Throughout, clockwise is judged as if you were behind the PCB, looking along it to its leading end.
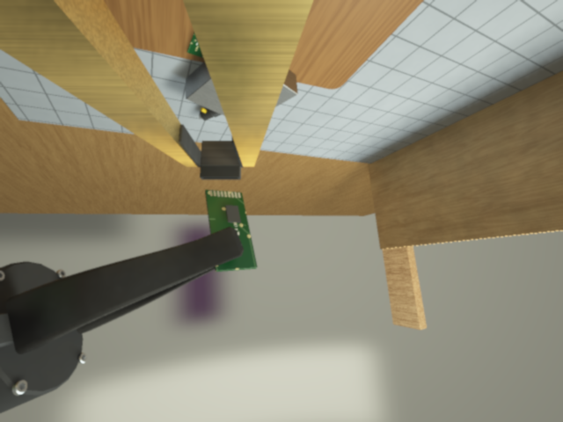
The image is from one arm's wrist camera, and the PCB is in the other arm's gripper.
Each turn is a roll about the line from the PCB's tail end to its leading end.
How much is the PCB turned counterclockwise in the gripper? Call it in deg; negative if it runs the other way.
-31
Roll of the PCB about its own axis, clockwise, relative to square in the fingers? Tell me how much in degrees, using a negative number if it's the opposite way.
31
